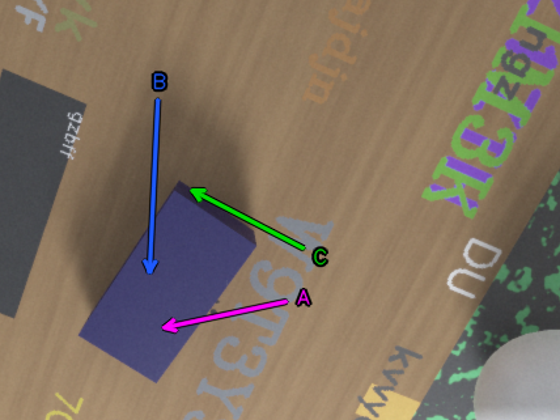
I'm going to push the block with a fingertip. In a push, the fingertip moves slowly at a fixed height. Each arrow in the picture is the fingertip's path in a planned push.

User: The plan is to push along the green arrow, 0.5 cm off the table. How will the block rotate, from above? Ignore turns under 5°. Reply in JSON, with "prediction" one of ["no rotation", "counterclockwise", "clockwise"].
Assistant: {"prediction": "counterclockwise"}
